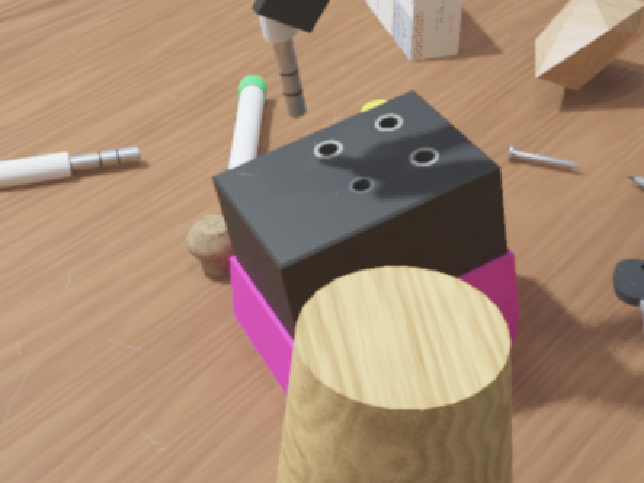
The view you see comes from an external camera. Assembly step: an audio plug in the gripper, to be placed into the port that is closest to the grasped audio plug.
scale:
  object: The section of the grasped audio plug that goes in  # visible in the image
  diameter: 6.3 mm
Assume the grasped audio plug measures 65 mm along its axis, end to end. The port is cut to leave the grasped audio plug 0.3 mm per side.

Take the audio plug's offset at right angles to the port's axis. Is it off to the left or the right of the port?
left
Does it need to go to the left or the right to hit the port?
right
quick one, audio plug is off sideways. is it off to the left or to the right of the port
to the left
